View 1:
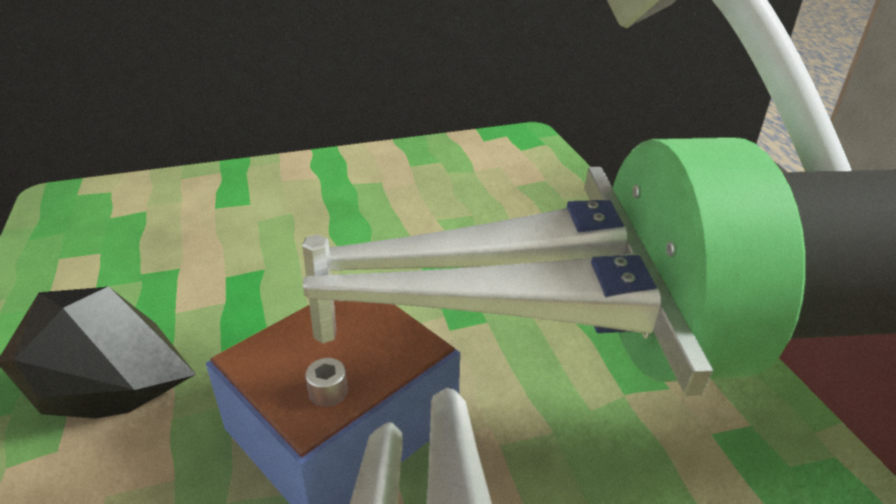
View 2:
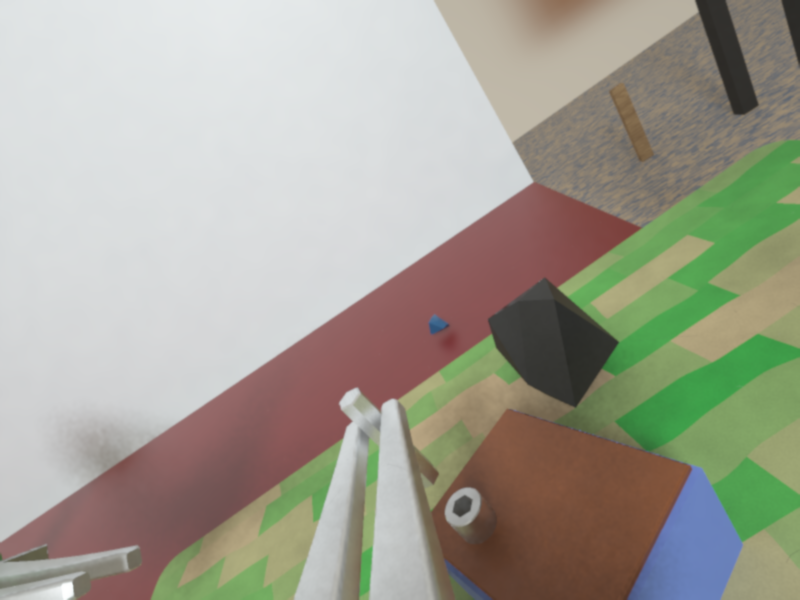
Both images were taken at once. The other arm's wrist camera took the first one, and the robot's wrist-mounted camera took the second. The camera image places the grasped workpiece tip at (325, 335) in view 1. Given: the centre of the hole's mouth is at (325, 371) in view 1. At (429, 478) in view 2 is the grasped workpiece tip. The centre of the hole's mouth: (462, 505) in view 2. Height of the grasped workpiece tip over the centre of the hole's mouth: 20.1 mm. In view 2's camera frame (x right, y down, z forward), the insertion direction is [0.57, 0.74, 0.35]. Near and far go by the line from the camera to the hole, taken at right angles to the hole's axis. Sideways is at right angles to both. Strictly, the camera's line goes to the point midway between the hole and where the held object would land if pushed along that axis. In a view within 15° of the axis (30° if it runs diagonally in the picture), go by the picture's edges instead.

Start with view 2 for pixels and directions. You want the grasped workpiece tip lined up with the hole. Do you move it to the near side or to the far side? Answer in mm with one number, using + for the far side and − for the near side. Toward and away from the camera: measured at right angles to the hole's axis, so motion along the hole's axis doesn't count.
1.2
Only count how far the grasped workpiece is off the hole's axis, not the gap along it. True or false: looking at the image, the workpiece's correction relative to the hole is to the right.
True
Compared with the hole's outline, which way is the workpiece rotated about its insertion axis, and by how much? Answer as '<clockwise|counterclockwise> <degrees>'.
clockwise 17.6
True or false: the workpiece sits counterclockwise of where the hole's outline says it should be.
False.
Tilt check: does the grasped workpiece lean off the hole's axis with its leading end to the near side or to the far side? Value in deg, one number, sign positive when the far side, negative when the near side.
0.4
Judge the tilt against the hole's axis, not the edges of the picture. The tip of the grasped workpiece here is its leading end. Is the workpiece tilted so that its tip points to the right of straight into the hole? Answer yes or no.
yes
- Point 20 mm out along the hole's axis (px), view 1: (319, 333)
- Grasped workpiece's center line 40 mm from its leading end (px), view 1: (316, 249)
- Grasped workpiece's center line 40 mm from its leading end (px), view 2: (356, 405)
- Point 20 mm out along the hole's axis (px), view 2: (432, 472)
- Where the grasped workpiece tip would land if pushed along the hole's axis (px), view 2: (460, 512)
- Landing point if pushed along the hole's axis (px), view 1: (330, 373)
